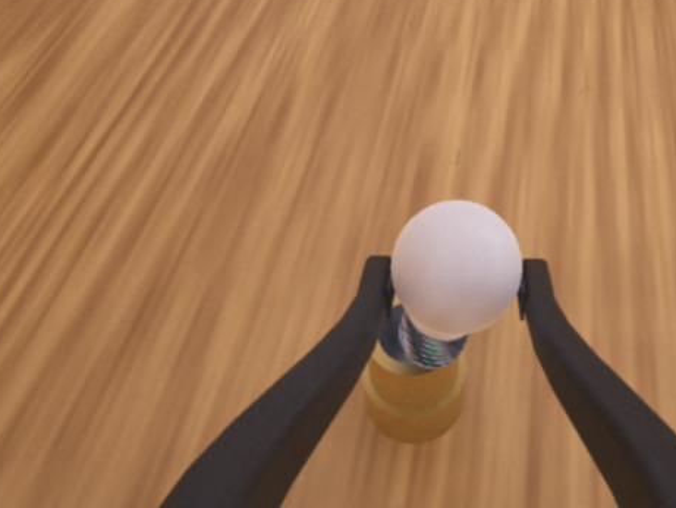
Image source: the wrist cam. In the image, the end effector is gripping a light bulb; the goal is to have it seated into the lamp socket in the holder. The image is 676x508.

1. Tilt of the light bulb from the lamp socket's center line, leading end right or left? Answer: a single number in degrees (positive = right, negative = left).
-9

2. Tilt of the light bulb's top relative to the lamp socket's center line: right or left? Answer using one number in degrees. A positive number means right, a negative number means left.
9

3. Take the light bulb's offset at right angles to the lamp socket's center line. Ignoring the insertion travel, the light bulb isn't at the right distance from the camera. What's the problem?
It's too close to the camera.

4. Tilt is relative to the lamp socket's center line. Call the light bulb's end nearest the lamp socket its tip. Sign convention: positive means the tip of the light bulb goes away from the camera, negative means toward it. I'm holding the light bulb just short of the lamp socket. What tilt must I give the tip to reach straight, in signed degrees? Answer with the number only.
-6

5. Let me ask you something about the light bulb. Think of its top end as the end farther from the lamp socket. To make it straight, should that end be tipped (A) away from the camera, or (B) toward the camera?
A

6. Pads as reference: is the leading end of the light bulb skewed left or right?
left
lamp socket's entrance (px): (412,331)
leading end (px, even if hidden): (431,337)
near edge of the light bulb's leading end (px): (432,367)
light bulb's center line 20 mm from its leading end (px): (445,299)
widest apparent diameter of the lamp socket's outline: 70 px
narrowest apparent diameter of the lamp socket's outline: 63 px
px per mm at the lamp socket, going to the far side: 3.5
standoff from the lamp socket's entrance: 4 mm
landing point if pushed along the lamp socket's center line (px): (431,346)
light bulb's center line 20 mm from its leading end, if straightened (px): (431,291)
